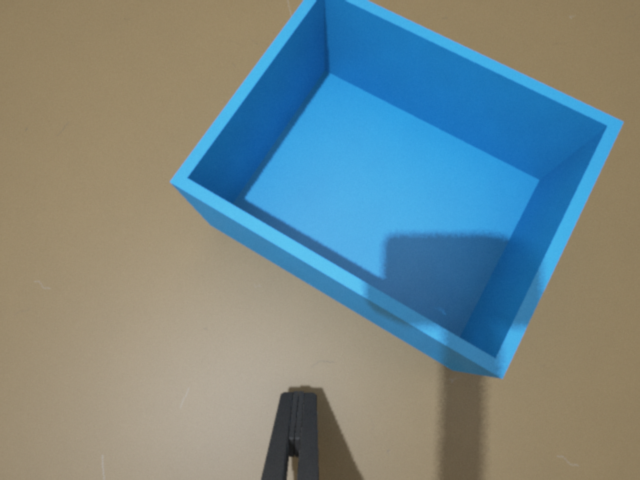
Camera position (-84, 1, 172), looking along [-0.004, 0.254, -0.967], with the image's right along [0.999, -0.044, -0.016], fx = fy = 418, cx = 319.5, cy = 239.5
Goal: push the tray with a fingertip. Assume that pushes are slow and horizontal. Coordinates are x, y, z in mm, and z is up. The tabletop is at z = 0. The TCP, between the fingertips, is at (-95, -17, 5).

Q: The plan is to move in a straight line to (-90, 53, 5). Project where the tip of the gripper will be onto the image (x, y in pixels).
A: (306, 223)

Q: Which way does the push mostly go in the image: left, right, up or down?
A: up

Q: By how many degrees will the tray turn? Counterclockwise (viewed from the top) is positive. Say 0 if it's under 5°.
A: -17
